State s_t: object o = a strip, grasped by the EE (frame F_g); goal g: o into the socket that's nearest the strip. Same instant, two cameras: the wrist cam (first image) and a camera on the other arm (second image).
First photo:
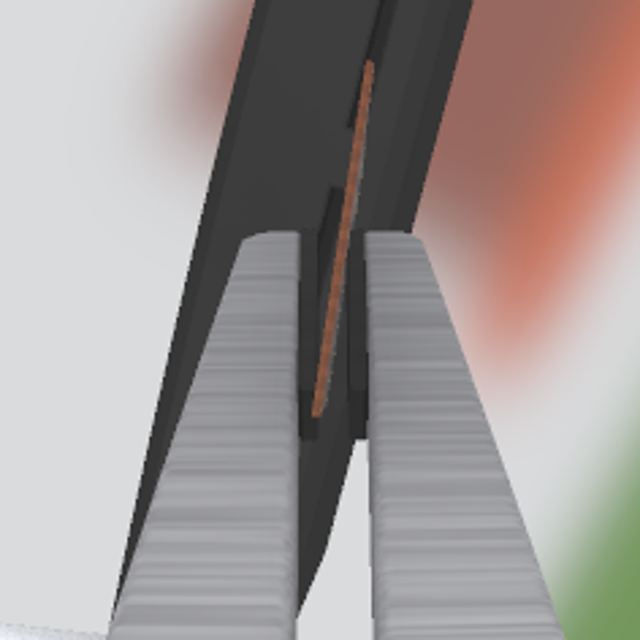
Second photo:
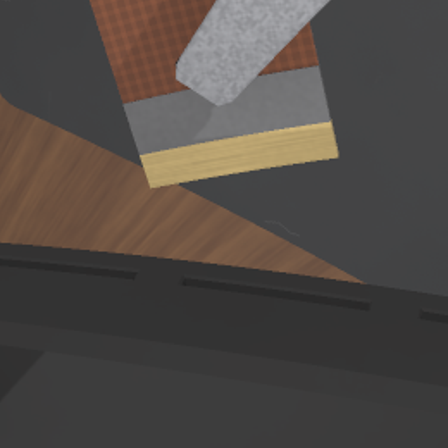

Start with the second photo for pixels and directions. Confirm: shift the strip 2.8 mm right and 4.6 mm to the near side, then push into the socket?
No. Swing the strip's rear end 11° right and 8° to the near side, pivoting on its tip. Turn it 7° clockwise, as seen from its rear end. Then make that move, and slide it straight in.
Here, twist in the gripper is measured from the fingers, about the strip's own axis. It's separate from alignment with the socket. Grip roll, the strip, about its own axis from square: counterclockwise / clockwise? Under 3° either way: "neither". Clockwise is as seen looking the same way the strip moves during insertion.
Clockwise
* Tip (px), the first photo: [339, 284]
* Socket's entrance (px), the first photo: [310, 296]
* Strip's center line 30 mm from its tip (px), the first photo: [342, 247]
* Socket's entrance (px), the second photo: [273, 291]
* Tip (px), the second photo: [242, 170]
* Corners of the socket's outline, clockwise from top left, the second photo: [184, 275], [369, 300], [367, 309], [180, 283]
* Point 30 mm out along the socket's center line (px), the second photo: [265, 31]
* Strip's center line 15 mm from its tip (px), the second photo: [205, 36]
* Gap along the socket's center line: 12.8 mm
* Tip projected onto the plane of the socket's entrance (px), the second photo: [247, 268]
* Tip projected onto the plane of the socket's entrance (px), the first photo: [357, 266]
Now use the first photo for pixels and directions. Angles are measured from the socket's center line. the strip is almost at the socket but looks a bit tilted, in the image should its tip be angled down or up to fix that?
its tip should be angled up.
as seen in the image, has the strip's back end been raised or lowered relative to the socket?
it's been raised.
